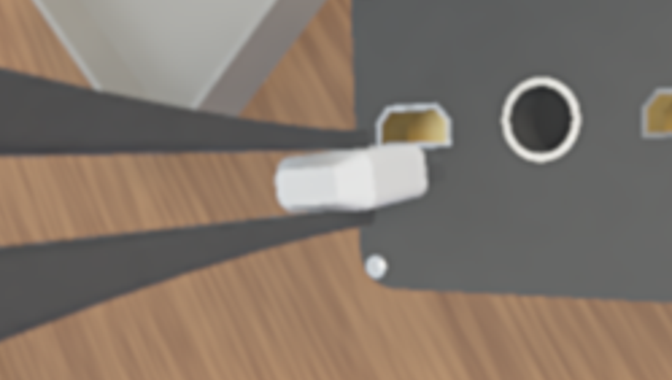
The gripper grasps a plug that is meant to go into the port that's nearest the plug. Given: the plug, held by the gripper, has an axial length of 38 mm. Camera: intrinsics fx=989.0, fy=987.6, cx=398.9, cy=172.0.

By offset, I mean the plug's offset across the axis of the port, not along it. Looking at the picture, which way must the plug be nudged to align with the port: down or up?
Up
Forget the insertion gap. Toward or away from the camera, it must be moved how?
Away from the camera
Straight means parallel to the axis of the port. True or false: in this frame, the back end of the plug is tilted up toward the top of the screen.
False
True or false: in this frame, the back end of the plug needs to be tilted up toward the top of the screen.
True
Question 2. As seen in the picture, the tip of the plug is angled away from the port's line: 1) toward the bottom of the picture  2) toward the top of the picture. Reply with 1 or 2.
2
